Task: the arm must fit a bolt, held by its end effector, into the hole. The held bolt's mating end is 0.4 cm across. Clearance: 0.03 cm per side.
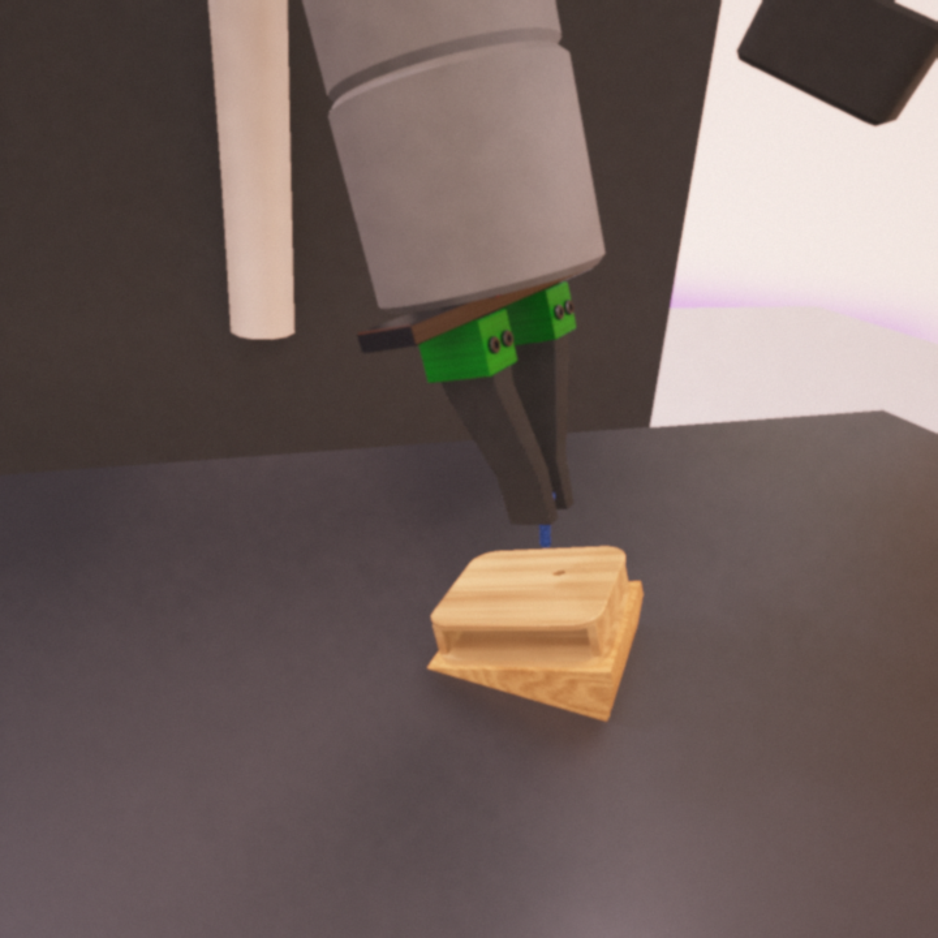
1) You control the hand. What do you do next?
Tilt the bolt's tail end 7° left and 20° away from the camera, pivoting on its tip. Shift the bolt 2.7 mm right and 1.6 mm toward the camera. Then guide it straight in.
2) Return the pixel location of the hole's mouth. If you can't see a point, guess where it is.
(558, 572)
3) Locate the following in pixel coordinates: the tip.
(545, 544)
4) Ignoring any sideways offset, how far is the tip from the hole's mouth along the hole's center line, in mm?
11.6 mm
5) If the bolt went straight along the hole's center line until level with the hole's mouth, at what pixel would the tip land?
(551, 572)
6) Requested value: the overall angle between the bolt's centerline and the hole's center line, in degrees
21°
